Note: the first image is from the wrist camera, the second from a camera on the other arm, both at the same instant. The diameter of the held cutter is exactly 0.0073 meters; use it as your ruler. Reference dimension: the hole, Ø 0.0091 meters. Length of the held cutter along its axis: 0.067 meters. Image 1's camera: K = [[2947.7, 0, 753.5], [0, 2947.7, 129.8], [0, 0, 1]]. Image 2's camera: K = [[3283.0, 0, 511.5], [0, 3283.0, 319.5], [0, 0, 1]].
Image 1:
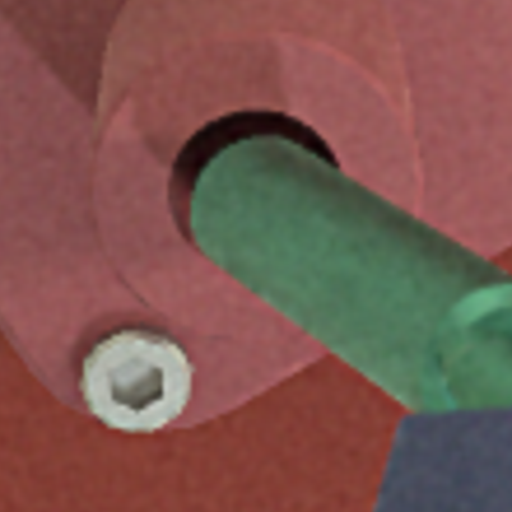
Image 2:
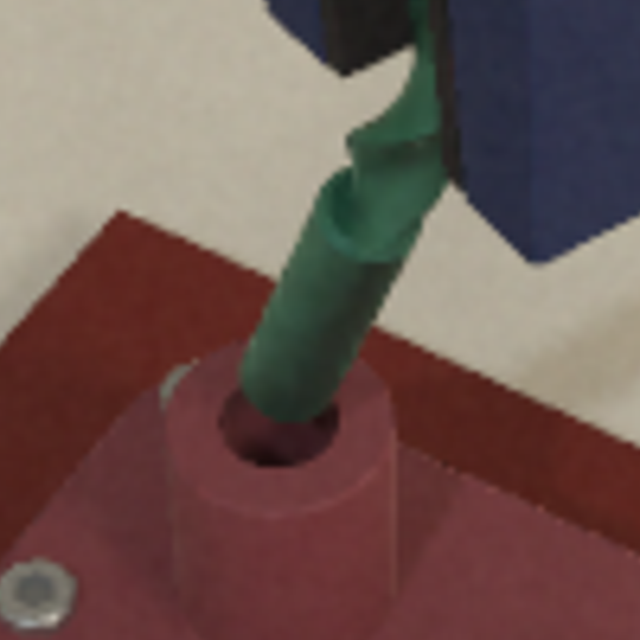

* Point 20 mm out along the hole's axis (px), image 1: (257, 333)

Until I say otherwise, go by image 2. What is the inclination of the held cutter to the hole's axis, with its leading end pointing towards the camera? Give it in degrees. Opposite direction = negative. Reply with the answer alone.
-17
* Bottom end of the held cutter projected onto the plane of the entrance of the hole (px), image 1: (254, 177)
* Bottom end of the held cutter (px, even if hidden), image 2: (286, 380)
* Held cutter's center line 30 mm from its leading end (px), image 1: (503, 370)

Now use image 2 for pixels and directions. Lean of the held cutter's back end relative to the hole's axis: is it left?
No
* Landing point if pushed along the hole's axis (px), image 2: (288, 415)
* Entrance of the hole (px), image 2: (279, 420)
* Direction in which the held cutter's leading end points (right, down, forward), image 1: [-0.49, -0.22, 0.84]
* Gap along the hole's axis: 4 mm
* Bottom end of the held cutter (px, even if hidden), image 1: (254, 203)
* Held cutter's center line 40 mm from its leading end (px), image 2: (404, 143)

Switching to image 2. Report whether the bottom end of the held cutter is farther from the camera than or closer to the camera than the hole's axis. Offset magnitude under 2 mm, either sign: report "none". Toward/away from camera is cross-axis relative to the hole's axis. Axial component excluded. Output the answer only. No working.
none
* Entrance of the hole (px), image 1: (256, 191)

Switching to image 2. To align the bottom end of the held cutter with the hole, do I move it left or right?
Left

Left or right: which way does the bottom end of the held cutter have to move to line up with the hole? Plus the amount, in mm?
Left, 1 mm
